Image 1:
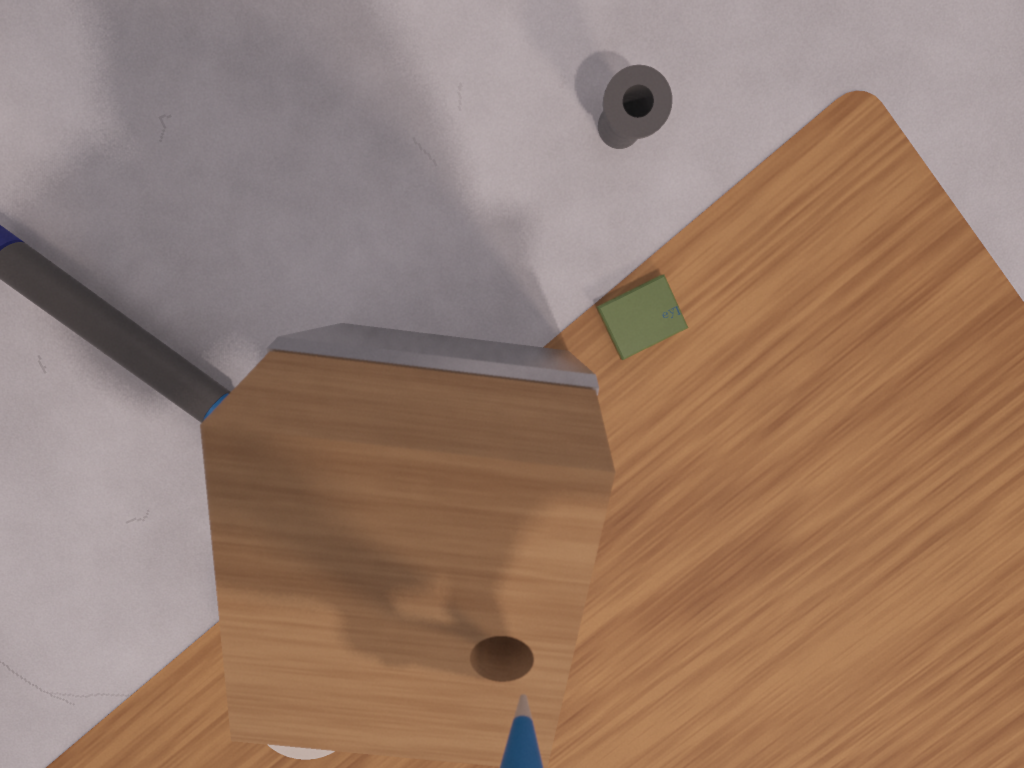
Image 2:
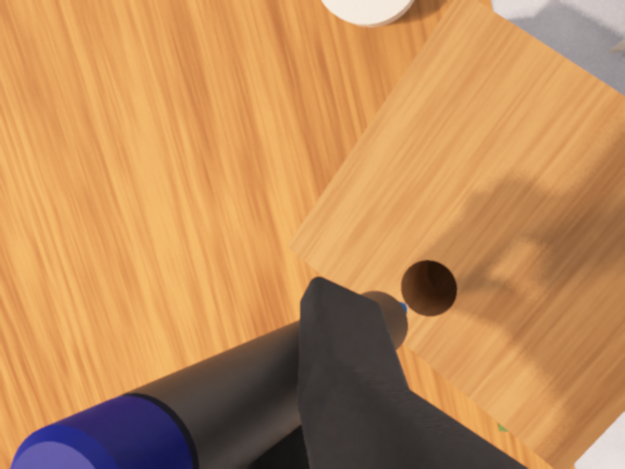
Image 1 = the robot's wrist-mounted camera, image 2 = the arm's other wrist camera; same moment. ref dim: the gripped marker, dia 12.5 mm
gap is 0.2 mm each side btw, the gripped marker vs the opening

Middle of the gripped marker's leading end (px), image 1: (523, 696)
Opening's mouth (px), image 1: (501, 659)
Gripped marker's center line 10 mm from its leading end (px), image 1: (522, 746)
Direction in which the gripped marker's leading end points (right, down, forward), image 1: [0.04, -0.45, 0.89]
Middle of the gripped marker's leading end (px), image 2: (405, 306)
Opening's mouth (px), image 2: (428, 288)
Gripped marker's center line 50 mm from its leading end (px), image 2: (319, 356)
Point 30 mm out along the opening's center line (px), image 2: (393, 313)
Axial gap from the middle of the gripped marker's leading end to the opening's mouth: 7 mm
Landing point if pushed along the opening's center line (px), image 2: (413, 300)
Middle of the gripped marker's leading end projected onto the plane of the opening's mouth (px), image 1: (523, 665)
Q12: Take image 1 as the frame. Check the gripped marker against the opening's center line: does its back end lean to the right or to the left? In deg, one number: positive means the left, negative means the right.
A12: 1
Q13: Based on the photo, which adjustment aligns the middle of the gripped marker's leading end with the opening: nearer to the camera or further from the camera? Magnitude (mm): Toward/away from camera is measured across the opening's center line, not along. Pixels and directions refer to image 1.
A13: Nearer, 2 mm
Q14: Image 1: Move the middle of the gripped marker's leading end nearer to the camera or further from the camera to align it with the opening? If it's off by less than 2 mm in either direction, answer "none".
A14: none
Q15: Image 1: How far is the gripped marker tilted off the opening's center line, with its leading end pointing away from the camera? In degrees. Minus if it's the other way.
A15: -1
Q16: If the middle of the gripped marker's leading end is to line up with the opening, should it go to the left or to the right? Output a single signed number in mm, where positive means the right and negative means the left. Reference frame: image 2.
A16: 3
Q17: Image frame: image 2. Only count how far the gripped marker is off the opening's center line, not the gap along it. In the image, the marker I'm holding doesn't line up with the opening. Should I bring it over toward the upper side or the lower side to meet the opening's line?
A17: upper
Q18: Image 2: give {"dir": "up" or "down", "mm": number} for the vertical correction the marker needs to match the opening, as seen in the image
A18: {"dir": "up", "mm": 3}
